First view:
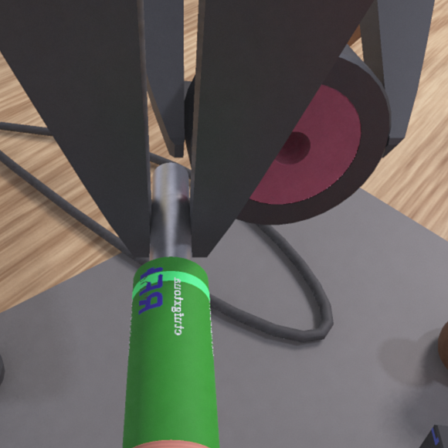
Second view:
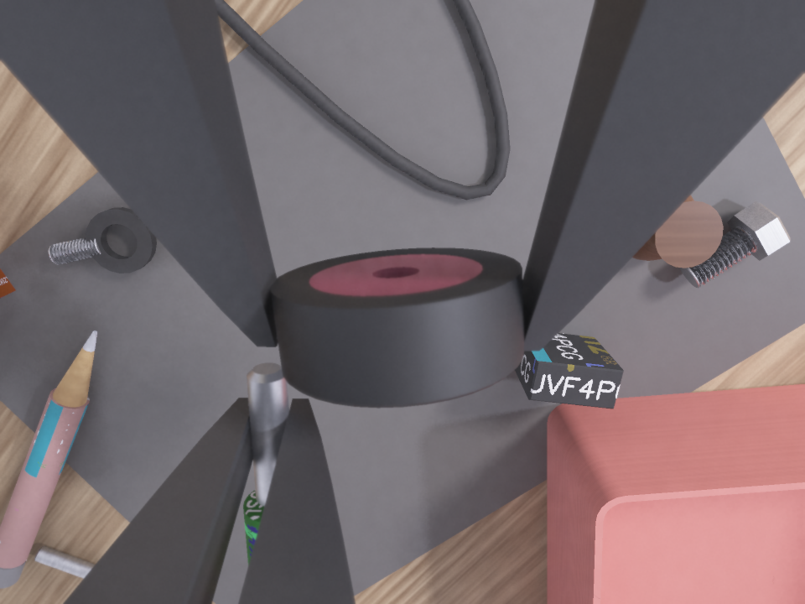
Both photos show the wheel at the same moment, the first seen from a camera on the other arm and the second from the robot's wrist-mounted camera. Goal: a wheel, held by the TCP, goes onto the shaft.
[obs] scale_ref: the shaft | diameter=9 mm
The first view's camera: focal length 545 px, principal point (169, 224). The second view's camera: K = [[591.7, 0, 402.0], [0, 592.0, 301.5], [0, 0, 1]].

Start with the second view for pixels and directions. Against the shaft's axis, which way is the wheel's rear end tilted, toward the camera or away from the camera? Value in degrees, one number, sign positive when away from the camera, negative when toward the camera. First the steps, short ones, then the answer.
If it were straight, the wheel would be seen about 66° from end-on
It's seen about 69° from end-on
Its rear end leans 69 - 66 = 3° away from the camera, so its leading end points toward the camera
=> 3
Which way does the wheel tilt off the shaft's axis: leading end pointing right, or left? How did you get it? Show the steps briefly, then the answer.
Leading end at (402, 355)
10 mm back along its center line: (399, 311)
If it were straight, that would be at (403, 312)
The difference has a component of 4.1 px left
At about 4.71 px/mm, that's 4.1 / 4.71 = 0.9 mm
Its rear end leans asin(0.9 / 10) = 5° that way, so its leading end points right
=> right
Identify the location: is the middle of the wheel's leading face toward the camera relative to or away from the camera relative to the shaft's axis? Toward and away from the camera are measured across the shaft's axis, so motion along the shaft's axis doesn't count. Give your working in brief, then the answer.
The second view: leading end at (402, 355), shaft at (266, 368)
The first view: leading end at (291, 148), shaft at (170, 173)
Let g be the gap along the axis, d the offset away from the second view's camera, and s the offset to the right in the second view
s ≈ 29.8 mm
In the second view it looks 0.2 mm out along the axis: 0.91 g + 0.42 d - 0.05 s = 0.2
In the first view it looks 6.3 mm out along the axis: 0.61 g - 0.79 d - 0.1 s = 6.3
Solving: g = 5.4 mm, d = -7.6 mm
=> toward
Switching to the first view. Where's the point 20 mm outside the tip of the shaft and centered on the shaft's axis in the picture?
(170, 129)
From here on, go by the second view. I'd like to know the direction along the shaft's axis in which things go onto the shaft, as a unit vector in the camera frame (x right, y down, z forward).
[-0.02, 0.94, 0.33]
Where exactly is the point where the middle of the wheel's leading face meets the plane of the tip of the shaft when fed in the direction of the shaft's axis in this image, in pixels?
(402, 378)
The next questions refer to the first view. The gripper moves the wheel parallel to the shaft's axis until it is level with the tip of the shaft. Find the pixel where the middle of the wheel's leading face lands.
(294, 161)
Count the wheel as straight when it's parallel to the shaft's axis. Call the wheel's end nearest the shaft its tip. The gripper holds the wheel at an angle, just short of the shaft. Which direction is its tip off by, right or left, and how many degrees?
Right, 6 degrees
